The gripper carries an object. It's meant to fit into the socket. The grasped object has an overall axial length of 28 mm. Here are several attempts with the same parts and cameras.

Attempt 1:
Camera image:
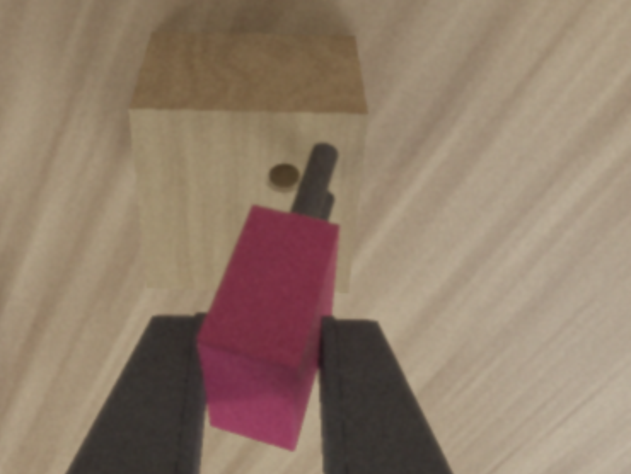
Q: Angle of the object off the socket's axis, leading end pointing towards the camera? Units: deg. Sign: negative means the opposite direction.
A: 9
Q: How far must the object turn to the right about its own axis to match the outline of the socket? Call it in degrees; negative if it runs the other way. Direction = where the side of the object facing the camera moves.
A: 0
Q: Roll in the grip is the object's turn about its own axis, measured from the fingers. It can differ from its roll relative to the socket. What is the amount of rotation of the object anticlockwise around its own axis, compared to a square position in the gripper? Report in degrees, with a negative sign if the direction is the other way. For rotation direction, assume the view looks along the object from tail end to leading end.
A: 1
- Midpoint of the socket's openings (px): (283, 202)
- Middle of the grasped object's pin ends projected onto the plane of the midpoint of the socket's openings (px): (322, 157)
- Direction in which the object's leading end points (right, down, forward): [0.30, -0.66, 0.69]

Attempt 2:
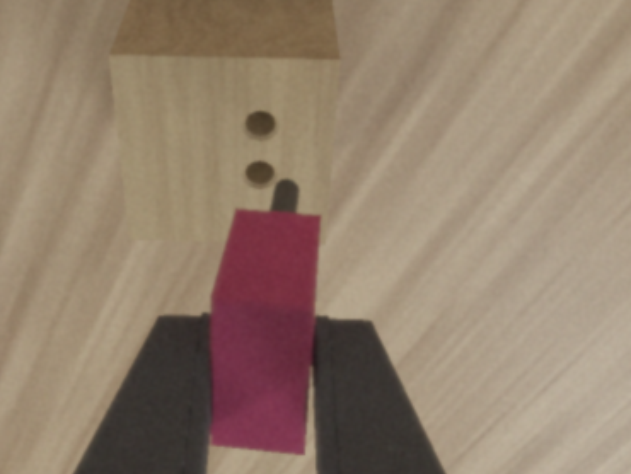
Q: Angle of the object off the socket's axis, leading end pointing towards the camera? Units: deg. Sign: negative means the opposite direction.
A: -11
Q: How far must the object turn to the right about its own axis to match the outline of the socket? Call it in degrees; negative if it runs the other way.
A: 0
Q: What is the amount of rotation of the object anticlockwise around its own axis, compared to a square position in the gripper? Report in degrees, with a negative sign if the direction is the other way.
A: -1
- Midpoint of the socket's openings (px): (260, 150)
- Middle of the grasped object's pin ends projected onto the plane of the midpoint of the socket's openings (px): (285, 176)
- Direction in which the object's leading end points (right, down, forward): [0.11, -0.37, 0.92]

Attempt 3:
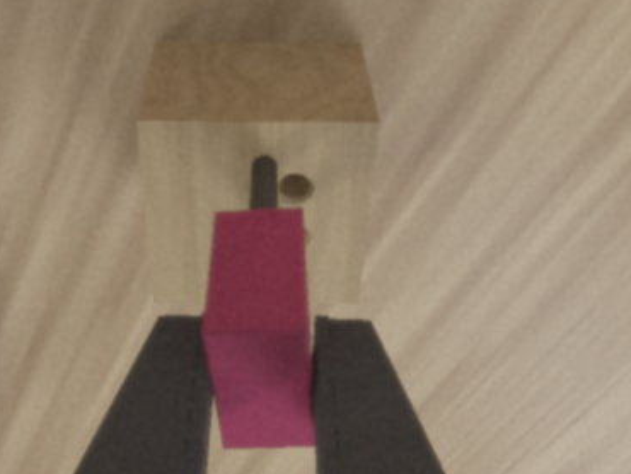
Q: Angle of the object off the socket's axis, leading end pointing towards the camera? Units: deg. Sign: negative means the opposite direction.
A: 0
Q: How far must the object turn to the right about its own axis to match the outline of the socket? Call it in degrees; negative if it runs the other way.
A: 5
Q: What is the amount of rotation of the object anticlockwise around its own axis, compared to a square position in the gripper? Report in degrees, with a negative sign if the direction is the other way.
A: 5
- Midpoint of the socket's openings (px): (293, 213)
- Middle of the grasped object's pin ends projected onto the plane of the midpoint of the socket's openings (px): (266, 190)
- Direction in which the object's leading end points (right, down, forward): [0.02, -0.54, 0.84]

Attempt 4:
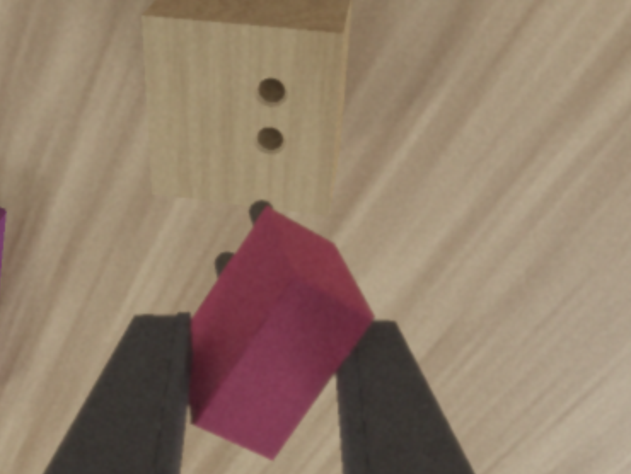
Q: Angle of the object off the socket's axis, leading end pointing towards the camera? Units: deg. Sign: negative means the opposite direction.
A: -18
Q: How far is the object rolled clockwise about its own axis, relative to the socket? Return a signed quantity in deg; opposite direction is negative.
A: 32
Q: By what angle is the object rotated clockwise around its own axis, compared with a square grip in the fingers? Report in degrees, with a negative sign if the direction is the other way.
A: 32
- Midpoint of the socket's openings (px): (270, 116)
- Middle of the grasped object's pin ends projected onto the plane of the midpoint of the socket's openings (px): (269, 155)
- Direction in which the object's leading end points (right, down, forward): [-0.15, -0.25, 0.96]

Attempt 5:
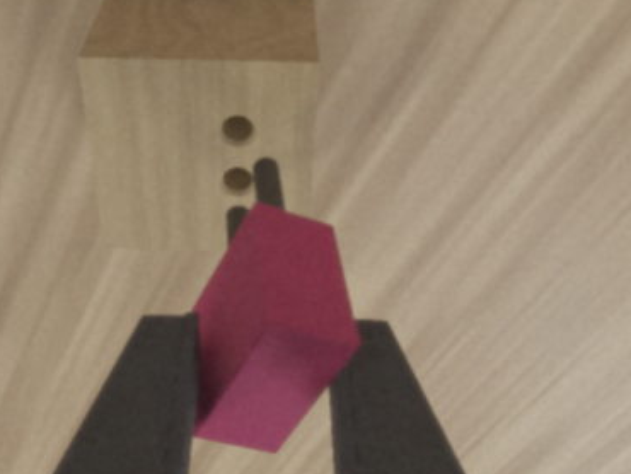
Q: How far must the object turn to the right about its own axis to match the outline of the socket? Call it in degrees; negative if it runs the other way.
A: -24
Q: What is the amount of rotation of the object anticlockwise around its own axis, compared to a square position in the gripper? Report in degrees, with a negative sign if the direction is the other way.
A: -24
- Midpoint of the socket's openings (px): (237, 156)
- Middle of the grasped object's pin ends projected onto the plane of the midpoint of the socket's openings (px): (252, 169)
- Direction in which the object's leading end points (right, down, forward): [-0.08, -0.54, 0.84]

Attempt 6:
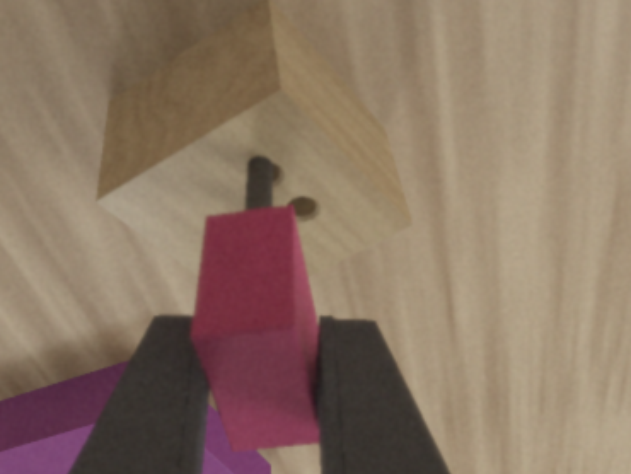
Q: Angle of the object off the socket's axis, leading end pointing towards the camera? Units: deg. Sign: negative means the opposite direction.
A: -8
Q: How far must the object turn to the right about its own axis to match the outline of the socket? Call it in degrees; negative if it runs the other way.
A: -26
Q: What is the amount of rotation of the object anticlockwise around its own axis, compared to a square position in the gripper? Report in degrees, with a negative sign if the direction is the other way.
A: 11
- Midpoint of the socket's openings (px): (283, 193)
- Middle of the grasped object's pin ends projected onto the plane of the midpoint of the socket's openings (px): (265, 185)
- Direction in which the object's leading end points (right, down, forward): [0.02, -0.54, 0.84]

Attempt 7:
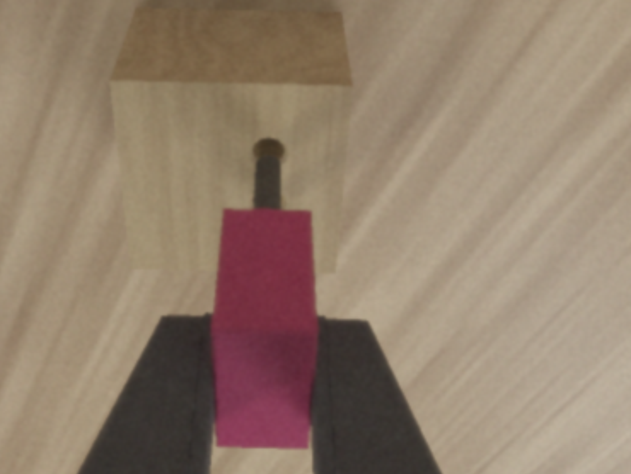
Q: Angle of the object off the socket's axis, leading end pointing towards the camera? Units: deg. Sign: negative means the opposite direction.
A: 0
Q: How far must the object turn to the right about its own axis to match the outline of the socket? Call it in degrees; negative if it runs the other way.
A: 0
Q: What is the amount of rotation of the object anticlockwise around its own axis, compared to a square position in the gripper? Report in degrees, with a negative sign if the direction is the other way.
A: 0
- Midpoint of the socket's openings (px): (267, 178)
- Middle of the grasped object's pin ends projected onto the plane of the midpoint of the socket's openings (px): (267, 178)
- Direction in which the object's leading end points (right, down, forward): [0.02, -0.54, 0.84]

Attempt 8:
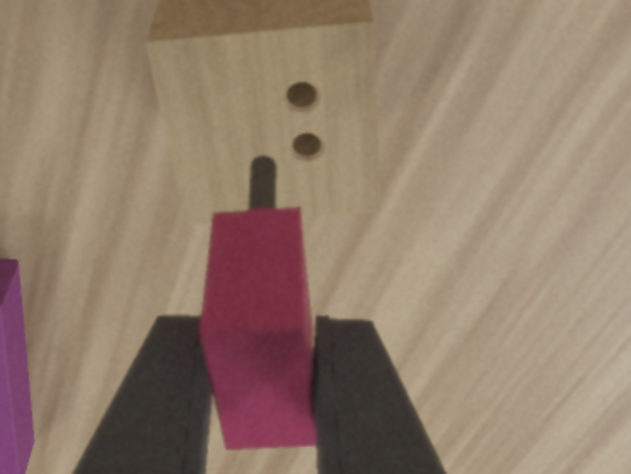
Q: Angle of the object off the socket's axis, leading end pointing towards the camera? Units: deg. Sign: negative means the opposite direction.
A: 0
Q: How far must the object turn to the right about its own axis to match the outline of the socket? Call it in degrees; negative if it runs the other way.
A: 0
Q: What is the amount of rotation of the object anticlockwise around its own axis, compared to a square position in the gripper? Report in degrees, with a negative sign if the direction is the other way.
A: 7
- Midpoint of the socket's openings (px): (304, 122)
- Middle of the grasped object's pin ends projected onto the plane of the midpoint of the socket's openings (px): (267, 141)
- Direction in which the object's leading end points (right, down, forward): [0.02, -0.54, 0.84]
